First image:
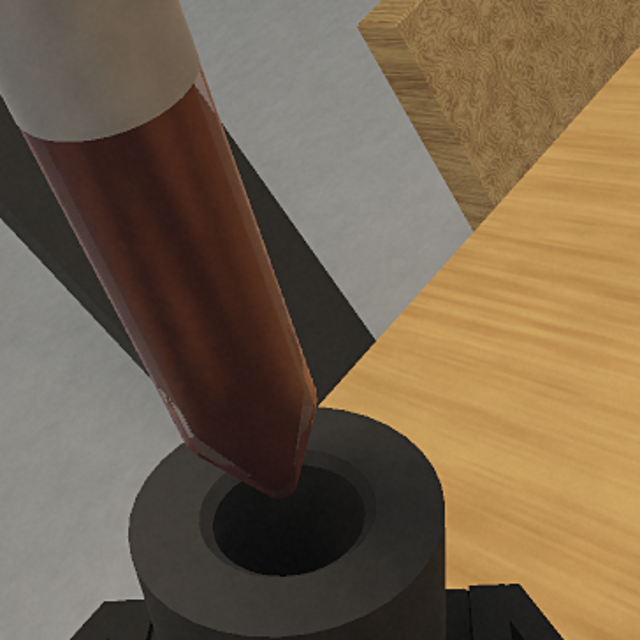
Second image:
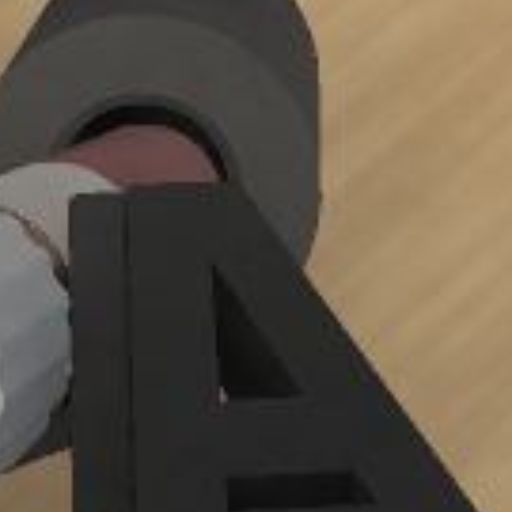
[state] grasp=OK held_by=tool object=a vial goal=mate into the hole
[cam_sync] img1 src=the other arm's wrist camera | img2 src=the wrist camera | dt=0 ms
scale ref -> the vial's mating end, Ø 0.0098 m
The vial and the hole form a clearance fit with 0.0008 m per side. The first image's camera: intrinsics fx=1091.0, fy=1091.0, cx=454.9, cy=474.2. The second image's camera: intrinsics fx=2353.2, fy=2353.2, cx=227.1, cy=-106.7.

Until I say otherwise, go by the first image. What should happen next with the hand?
Tilt the vial's rear end 9.3° to the right and 5.3° away from the viewer, pivoting on its tip. Shift the vial 0.2 cm toward the viewer. Then slide it straight in.

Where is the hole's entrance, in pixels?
(288, 509)

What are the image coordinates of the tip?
(281, 485)

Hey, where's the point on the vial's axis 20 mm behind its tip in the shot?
(196, 290)

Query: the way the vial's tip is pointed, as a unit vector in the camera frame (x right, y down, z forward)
[0.14, 0.61, 0.78]

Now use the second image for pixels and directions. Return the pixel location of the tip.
(168, 188)

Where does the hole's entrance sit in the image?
(141, 192)

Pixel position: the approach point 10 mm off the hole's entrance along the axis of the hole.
(129, 234)

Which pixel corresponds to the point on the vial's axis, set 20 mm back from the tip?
(108, 225)

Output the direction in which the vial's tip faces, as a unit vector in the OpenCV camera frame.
[0.14, 0.02, 0.99]

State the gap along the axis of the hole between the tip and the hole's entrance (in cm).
0.1 cm

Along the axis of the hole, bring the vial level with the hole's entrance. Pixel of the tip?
(169, 185)

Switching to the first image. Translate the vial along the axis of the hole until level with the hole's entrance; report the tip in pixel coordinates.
(282, 492)

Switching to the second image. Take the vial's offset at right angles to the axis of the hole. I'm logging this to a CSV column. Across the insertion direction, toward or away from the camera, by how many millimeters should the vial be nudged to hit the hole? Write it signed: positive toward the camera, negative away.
-1

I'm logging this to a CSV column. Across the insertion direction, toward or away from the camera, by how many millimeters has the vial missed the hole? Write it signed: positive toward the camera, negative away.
1
